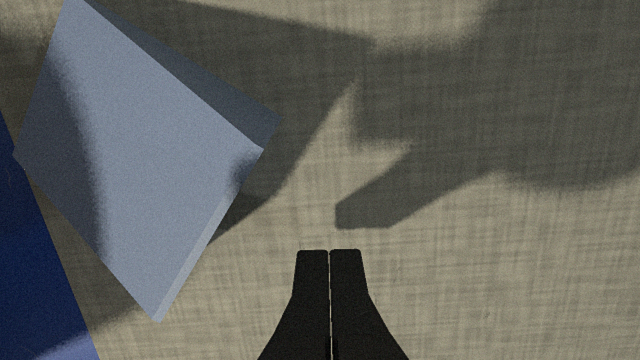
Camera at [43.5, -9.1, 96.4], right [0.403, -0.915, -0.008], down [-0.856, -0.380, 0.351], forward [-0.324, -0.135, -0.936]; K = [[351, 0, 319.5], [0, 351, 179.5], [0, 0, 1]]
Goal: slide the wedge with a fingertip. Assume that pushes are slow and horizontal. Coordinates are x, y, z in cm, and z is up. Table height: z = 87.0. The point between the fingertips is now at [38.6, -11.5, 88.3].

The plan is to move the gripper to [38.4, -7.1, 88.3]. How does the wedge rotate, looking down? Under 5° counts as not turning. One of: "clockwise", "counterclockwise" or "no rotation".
clockwise

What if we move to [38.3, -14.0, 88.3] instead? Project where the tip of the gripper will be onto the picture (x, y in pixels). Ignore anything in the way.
[407, 300]

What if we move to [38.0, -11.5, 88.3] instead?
[320, 278]
